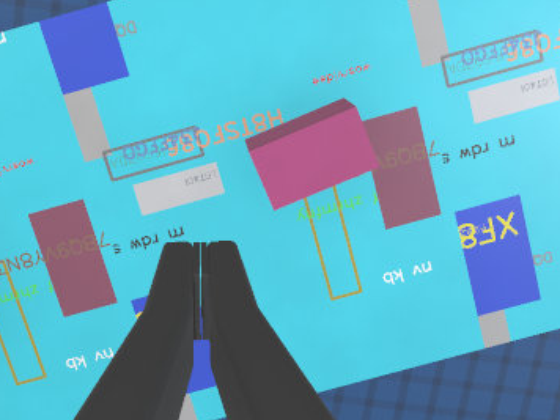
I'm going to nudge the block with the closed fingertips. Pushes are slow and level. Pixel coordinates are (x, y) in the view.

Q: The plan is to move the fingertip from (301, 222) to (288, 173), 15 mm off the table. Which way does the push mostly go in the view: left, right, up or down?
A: up

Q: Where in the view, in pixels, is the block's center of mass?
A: (309, 152)

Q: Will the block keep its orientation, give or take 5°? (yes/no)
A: no
